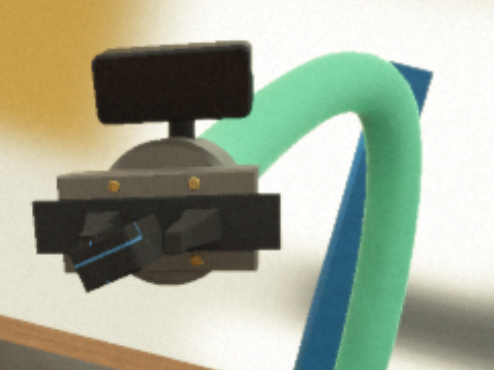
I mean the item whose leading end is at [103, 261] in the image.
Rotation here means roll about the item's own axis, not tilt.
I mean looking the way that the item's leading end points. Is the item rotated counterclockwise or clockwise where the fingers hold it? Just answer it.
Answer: Clockwise
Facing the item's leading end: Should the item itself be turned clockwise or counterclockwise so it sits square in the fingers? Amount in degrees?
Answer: Clockwise, 22°
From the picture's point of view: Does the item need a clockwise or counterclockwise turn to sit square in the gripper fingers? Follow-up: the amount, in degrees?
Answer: Clockwise, 22°
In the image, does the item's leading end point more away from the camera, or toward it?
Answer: Toward
